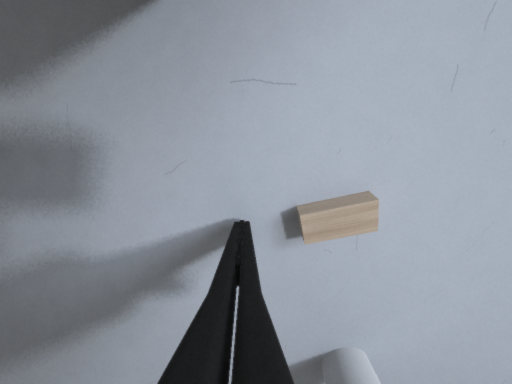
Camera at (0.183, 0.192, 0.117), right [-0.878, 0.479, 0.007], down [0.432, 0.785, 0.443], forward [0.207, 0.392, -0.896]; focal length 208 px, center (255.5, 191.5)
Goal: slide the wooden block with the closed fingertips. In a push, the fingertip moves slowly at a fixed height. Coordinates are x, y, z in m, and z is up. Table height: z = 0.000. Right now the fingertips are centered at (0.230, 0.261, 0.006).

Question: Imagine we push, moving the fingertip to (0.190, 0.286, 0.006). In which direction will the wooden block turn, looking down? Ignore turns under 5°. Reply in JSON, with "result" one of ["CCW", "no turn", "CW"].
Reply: {"result": "CCW"}

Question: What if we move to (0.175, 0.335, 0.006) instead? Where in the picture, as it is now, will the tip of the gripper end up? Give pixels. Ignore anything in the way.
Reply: (356, 271)
